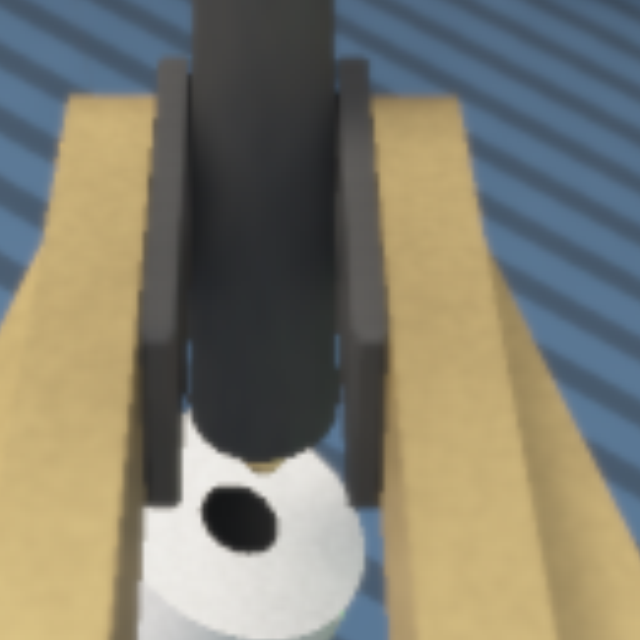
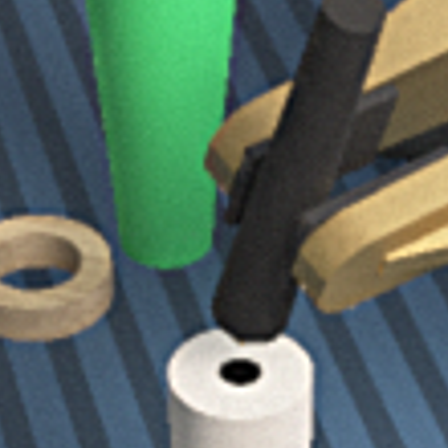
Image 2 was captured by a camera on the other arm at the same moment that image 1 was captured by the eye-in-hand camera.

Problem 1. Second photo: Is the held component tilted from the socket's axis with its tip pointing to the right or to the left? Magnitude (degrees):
left, 11°
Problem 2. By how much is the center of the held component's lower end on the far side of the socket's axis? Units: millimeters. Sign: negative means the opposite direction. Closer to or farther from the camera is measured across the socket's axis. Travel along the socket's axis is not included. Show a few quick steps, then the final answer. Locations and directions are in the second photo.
The second photo: tip at x=240, y=338, socket at x=240, y=372
The first photo: tip at x=263, y=462, socket at x=239, y=518
Let g be the gap along the axis, d the offset away from the second photo's camera, and s the offset to the right in the second photo
s ≈ 0.0 mm
In the second photo it looks 3.9 mm out along the axis: 0.77 g + 0.64 d = 3.9
In the first photo it looks -0.2 mm across the axis (right is positive): 0.95 d - 0.31 s = -0.2
Solving: g = 5.2 mm, d = -0.2 mm
Answer: -0.2
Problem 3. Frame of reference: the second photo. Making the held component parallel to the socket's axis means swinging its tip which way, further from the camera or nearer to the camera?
nearer
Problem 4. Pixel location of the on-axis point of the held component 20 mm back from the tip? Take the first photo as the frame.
x=263, y=215
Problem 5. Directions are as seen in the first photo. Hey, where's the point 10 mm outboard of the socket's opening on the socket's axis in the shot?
x=290, y=410
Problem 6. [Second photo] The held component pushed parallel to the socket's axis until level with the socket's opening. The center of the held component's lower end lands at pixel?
x=240, y=372
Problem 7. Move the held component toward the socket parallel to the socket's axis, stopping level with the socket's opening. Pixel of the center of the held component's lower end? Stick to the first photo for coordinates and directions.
x=237, y=517
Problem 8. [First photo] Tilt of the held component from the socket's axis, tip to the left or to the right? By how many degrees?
right, 17°
